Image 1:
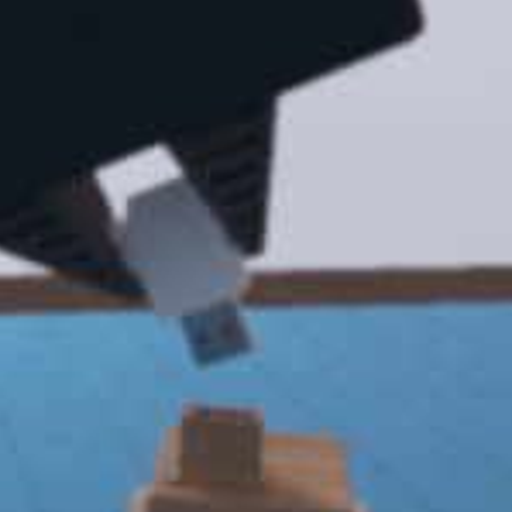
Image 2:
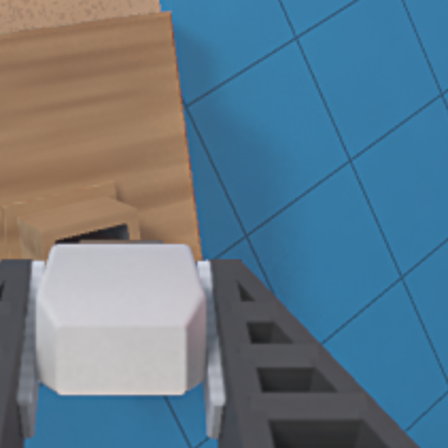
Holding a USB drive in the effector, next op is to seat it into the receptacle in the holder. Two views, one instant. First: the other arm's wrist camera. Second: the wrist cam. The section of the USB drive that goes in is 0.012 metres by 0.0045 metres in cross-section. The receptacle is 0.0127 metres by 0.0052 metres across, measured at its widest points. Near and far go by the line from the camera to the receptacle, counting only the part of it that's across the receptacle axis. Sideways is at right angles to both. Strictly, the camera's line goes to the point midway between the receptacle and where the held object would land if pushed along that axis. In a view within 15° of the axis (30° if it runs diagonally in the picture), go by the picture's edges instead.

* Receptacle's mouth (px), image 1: [223, 412]
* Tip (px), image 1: [226, 357]
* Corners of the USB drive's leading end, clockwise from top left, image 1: [201, 363], [256, 345], [253, 351], [197, 369]
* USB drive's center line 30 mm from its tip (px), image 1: [173, 218]
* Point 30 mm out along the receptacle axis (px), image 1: [232, 266]
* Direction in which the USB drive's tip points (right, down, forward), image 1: [0.38, 0.89, 0.23]
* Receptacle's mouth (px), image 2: [93, 247]
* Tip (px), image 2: [121, 255]
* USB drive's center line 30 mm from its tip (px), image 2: [121, 332]
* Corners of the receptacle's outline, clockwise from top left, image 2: [53, 240], [127, 222], [131, 254], [58, 273]
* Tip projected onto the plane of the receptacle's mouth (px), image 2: [92, 239]
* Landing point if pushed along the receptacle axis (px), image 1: [223, 410]
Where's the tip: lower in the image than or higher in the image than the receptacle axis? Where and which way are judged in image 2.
Higher
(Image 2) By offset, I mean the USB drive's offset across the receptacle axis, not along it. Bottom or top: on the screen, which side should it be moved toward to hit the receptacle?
bottom
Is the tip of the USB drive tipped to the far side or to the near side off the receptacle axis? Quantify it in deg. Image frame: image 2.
Far side, 19.6 degrees
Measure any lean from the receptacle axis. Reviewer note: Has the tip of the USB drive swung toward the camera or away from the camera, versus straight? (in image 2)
The tip has swung 19.6° away from the camera.
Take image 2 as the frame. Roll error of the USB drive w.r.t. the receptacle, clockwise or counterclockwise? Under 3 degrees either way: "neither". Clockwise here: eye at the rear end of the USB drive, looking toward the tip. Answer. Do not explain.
Clockwise
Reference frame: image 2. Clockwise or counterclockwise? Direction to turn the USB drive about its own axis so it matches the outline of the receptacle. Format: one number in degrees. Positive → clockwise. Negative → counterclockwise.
-7.6
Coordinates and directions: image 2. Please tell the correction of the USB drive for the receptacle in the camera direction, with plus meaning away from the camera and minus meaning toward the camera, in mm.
+1 mm
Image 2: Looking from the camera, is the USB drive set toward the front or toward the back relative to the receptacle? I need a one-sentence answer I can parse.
It is set toward the front.
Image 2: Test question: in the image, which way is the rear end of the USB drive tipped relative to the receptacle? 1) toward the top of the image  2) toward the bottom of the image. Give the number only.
2
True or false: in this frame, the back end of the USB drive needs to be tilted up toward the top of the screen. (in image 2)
True
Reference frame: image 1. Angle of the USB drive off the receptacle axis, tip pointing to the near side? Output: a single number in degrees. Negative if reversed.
+1.7
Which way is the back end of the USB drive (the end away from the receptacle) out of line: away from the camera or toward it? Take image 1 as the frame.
Away from the camera
